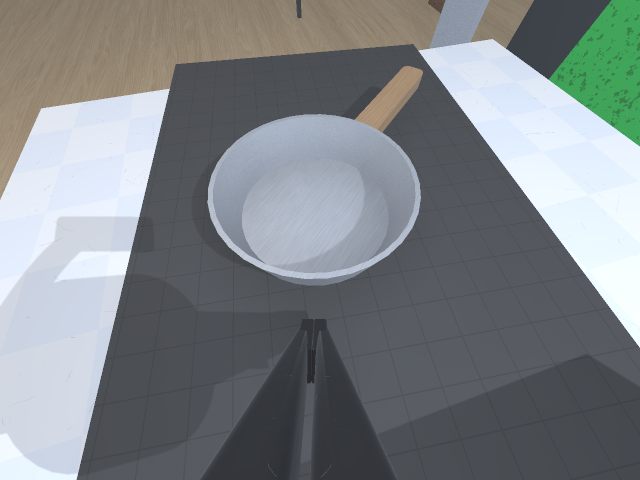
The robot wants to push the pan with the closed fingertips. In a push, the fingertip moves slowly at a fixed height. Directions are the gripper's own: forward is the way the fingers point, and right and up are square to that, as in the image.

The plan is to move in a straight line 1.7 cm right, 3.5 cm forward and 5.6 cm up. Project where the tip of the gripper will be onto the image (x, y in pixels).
(339, 238)

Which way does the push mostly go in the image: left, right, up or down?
up

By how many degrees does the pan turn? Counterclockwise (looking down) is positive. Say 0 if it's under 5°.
9
